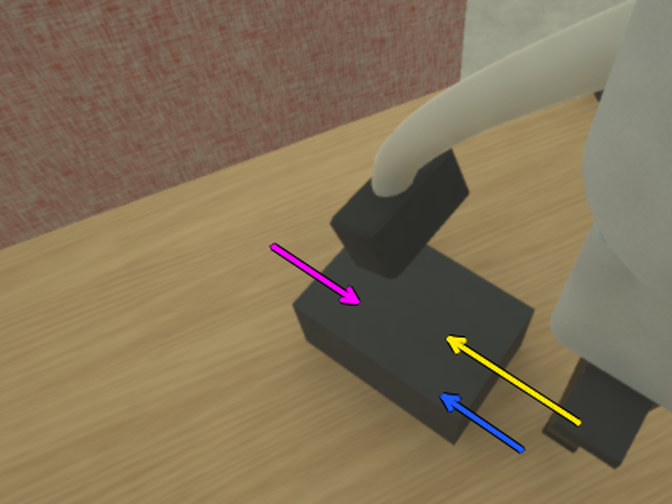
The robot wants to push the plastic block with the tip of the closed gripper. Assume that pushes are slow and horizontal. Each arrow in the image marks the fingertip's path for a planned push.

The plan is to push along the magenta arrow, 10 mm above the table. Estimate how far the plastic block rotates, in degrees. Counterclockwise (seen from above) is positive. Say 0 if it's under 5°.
0
